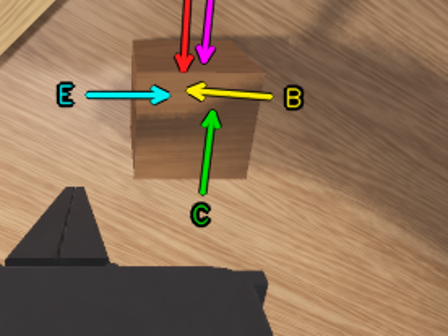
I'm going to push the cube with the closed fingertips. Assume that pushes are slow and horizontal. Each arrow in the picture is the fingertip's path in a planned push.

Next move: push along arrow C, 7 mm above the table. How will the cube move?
It slides, and turns counterclockwise by about 15° (seen from above).
